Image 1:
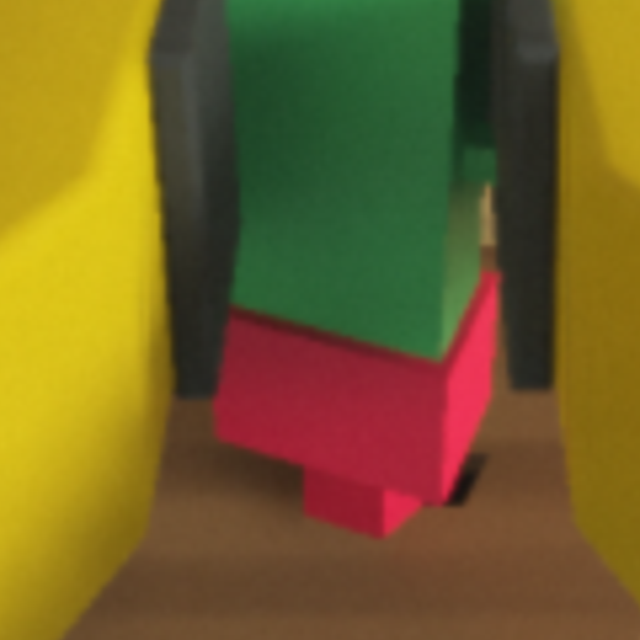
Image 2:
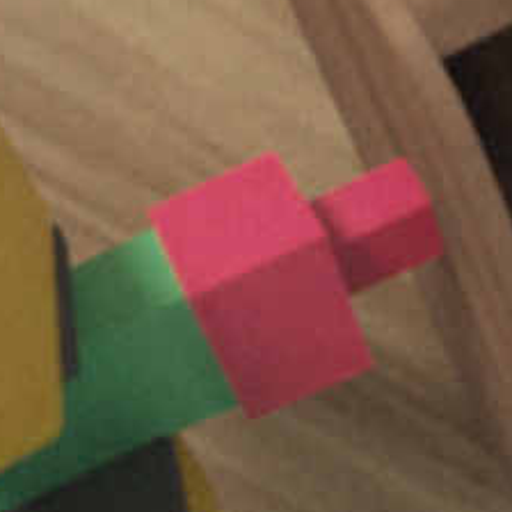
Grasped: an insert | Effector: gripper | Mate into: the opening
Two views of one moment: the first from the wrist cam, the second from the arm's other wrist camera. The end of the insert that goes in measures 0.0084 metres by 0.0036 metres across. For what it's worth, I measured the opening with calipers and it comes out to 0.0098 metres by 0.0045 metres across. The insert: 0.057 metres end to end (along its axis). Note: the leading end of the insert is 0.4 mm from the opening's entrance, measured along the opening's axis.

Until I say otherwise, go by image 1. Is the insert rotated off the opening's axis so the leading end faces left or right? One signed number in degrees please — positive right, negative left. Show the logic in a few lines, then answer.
Leading end at (352, 508)
30 mm back along its center line: (361, 120)
If it were straight, that would be at (347, 111)
The difference has a component of 14.2 px right
At about 17.63 px/mm, that's 14.2 / 17.63 = 0.8 mm
Its back end leans asin(0.8 / 30) = 2° that way, so its leading end points left
=> -2
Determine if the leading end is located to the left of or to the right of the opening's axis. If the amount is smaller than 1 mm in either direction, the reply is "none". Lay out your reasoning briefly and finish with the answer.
Leading end at (352, 508), opening at (417, 479)
Gap along the axis ≈ 0.4 mm
Pushed straight in, it lands at (352, 513)
Its miss has a component of 64.8 px left
Scale that way ≈ 15.35 px/mm
Offset = 64.8 / 15.35 = 4.2 mm
=> Left
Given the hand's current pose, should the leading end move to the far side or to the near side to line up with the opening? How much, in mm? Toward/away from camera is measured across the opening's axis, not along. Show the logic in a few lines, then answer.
Image 1: leading end at (352, 508), opening at (417, 479)
Image 2: leading end at (427, 212), opening at (398, 146)
Let g be the gap along the axis, d the offset away from image 1's camera, and s the offset to the right in image 1
s ≈ -4.2 mm
In image 1 it looks -1.8 mm out along the axis: 0.71 g + 0.7 d + 0.02 s = -1.8
In image 2 it looks 0.3 mm out along the axis: 0.99 g + 0.12 d - 0.05 s = 0.3
Solving: g = 0.4 mm, d = -2.9 mm
=> Far side, 2.9 mm
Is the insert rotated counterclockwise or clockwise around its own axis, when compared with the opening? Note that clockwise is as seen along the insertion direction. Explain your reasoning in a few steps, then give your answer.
Across its leading end, its midline runs from (294, 489) to (412, 526)
Matched to the opening, that would run from (289, 507) to (416, 509)
So it's rolled about 20° clockwise
=> Clockwise
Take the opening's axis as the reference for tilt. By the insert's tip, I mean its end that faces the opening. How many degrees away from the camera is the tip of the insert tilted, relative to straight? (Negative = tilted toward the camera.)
2°
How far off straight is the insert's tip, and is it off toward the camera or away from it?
2°, away from the camera
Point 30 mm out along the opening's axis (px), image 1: (420, 90)
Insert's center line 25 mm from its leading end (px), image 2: (105, 360)
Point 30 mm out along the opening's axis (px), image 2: (25, 327)
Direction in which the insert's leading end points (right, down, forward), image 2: [0.90, -0.43, -0.11]
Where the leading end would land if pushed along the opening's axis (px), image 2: (433, 209)
